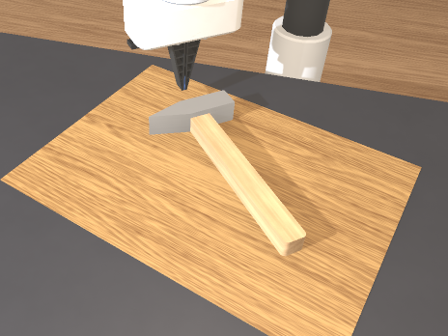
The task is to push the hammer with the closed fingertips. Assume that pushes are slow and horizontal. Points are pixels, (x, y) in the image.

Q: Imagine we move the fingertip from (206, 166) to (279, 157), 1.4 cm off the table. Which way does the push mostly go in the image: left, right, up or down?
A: right

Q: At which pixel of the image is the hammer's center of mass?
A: (201, 119)

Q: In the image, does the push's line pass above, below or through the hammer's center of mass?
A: Below it

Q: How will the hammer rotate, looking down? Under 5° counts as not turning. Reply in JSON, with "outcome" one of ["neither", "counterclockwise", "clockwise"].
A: {"outcome": "counterclockwise"}
